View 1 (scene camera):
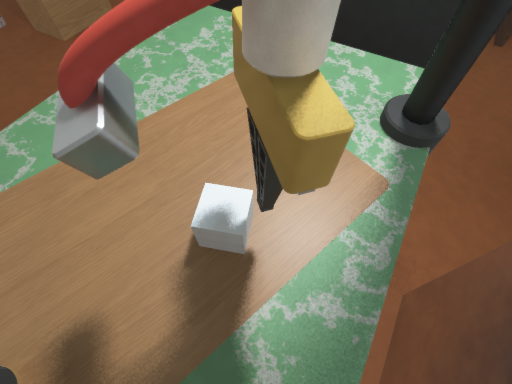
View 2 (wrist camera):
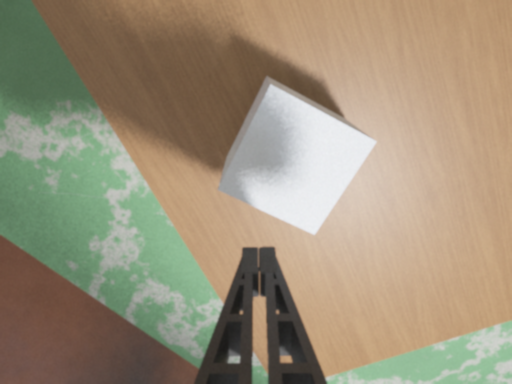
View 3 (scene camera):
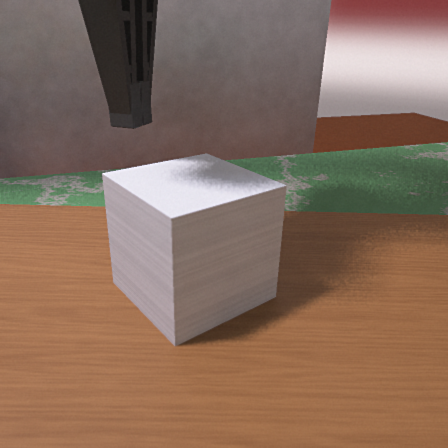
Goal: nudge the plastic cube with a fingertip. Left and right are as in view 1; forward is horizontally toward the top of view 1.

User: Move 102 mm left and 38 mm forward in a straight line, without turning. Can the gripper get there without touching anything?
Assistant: Yes
